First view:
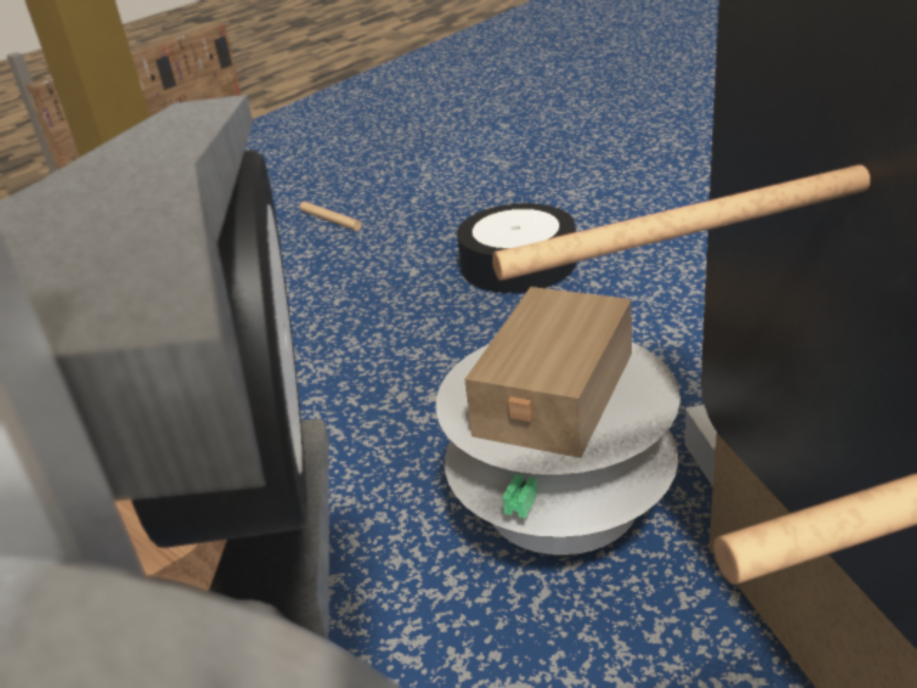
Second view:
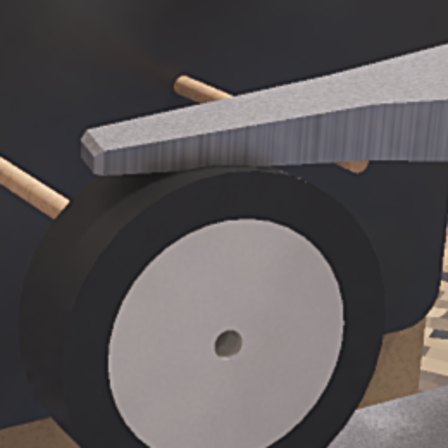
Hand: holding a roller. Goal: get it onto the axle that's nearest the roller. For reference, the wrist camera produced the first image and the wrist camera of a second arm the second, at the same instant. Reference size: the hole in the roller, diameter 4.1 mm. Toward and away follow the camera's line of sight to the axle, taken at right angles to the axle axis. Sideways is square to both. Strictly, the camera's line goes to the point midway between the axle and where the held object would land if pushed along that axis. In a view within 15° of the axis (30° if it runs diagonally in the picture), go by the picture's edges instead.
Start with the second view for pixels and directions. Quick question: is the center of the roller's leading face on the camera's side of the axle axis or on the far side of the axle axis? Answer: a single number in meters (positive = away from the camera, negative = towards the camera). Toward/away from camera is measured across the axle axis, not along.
0.0018
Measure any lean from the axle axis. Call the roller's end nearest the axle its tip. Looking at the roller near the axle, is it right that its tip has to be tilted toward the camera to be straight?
Yes
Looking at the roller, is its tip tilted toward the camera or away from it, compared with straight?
away
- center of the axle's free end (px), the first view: x=497, y=266
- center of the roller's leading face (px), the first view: x=285, y=339
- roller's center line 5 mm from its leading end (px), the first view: x=245, y=344
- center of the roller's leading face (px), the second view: x=170, y=304
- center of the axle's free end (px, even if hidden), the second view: x=74, y=219
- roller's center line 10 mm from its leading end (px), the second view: x=203, y=327
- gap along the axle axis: 0.0285 m
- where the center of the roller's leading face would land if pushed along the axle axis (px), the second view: x=72, y=238
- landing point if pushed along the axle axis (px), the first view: x=498, y=286
